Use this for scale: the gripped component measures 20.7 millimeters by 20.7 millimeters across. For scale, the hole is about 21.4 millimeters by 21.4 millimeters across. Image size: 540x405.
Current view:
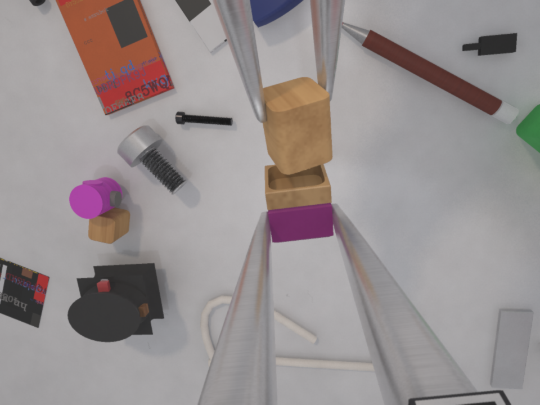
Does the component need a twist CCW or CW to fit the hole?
It needs a 17° twist CW.
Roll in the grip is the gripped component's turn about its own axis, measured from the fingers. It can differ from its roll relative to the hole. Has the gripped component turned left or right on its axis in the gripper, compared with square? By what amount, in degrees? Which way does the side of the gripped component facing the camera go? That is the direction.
1° right
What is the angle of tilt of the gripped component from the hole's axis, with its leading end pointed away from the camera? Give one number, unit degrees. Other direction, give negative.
+9
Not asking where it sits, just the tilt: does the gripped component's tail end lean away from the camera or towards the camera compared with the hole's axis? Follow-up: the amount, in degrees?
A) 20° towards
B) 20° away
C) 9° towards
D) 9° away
C
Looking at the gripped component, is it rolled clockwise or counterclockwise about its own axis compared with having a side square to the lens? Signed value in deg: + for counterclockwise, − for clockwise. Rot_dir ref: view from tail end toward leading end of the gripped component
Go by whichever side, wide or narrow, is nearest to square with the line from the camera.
+19
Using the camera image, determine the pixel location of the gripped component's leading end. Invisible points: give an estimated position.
[299, 155]
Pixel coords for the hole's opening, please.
[295, 174]
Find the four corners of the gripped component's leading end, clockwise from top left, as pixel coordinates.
[266, 150], [312, 136], [334, 160], [284, 176]
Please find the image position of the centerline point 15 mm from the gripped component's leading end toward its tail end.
[295, 120]
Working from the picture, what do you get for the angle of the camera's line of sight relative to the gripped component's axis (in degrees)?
57
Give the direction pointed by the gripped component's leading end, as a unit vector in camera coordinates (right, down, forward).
[0.14, 0.76, 0.63]
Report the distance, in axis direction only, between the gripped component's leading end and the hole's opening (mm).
7.9
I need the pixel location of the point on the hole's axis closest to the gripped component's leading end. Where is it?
[293, 156]
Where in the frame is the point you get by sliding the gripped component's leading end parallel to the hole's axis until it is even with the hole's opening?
[301, 174]
